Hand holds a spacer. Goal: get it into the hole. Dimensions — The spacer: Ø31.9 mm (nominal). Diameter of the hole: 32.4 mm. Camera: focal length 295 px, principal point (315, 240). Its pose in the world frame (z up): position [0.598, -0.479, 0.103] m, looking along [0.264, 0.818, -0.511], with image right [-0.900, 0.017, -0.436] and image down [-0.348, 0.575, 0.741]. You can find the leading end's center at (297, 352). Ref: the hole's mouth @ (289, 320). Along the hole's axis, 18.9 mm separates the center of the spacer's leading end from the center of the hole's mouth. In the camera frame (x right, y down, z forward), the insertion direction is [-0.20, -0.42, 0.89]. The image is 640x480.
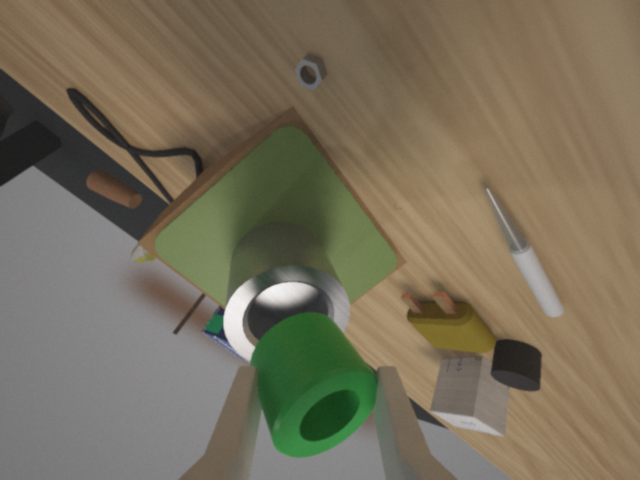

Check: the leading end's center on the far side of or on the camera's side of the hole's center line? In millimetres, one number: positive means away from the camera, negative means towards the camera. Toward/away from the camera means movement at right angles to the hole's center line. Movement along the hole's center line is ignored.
-2

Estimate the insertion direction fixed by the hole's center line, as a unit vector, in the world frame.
[0.56, 0.48, -0.68]

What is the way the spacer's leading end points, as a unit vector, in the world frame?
[0.73, 0.43, -0.53]

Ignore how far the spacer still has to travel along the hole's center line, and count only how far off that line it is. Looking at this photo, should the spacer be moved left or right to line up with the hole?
It should be moved left.

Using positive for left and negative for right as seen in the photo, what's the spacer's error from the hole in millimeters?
-1 mm

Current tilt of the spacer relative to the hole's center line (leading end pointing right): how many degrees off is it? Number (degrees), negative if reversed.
-13.3

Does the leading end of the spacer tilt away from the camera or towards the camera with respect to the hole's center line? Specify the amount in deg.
1.9° towards

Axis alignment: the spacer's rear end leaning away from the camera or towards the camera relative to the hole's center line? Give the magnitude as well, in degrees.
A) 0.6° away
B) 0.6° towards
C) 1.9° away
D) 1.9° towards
C
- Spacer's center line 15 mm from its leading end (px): (316, 389)
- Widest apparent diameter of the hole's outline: 83 px
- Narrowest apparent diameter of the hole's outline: 64 px
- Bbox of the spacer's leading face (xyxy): [250, 312, 339, 389]
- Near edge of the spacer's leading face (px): (291, 316)
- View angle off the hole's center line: 40.5°
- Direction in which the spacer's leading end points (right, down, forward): [-0.42, -0.39, 0.82]
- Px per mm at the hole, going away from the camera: 2.0
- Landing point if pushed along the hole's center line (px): (290, 315)
